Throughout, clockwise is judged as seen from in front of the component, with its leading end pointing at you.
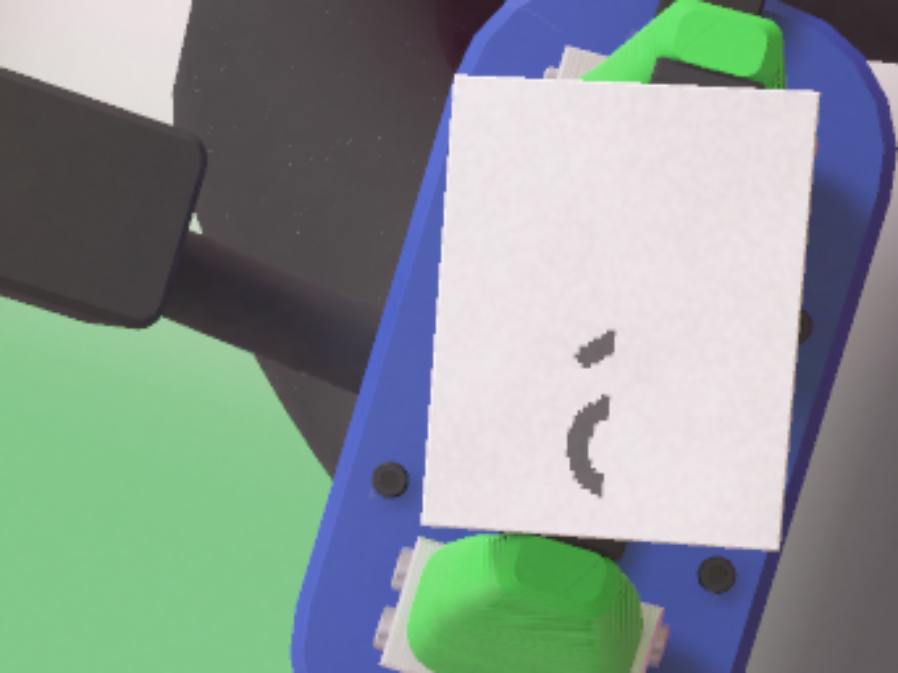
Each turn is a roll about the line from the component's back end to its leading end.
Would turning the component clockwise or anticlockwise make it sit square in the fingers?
Clockwise
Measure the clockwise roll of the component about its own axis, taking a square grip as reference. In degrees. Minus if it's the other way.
-12.3
